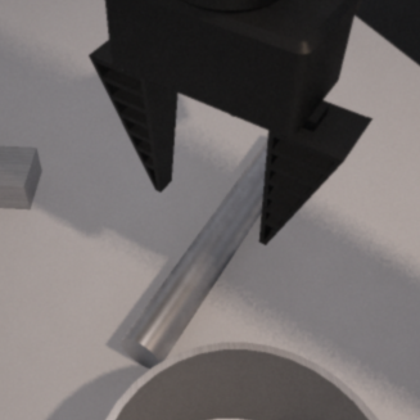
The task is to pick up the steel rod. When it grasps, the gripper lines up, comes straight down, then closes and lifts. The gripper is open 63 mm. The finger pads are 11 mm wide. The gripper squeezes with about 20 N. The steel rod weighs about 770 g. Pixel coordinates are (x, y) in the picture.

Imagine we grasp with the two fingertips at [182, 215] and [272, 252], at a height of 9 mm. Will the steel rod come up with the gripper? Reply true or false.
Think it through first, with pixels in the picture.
Way in: clear.
The fingers overlap it by 17 mm from their tips.
Width at the pads: 25 mm
Once gripped, the pads press on it head-on.
Weight: about 770 g
Center of mass: [225, 230], 1 mm horizontally from the middle of where it's gripped
The pads can hold that.
Answer: true
